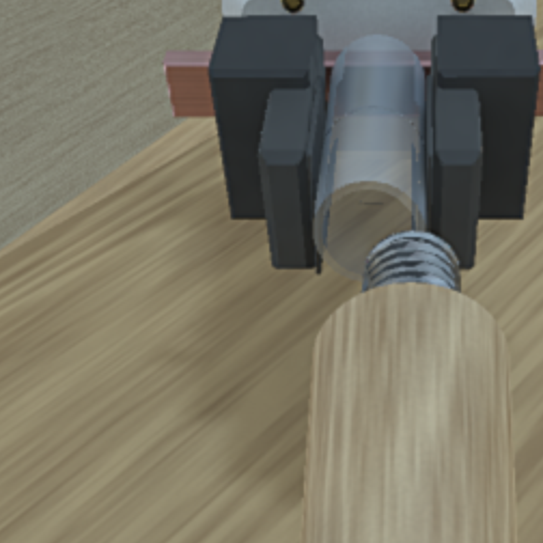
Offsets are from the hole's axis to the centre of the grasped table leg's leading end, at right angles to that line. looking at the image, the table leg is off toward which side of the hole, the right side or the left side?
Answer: the right side

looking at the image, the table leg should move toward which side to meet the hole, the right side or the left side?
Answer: the left side

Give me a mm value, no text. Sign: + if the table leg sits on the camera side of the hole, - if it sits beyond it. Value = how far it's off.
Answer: 3.2

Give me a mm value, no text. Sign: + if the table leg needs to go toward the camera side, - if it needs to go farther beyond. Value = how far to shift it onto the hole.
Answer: -3.2

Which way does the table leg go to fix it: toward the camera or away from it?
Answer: Away from the camera, 3.2 mm.
